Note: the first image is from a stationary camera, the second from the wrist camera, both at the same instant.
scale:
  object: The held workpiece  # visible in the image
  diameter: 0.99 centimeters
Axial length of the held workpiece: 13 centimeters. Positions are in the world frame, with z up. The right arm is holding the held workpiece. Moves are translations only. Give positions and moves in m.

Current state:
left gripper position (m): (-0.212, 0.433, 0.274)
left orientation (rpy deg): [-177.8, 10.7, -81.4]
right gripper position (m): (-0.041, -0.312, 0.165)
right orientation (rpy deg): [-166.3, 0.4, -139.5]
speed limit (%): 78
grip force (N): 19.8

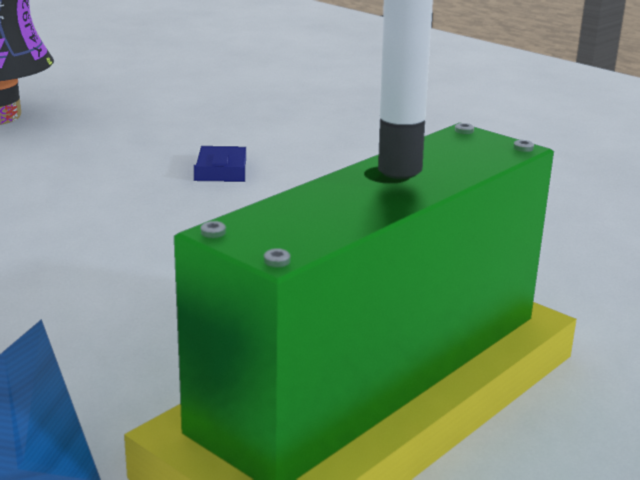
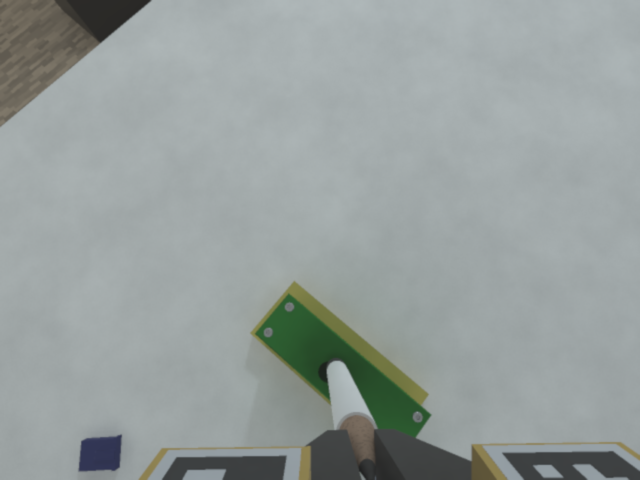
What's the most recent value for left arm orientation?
[-177.8, 10.7, -81.4]
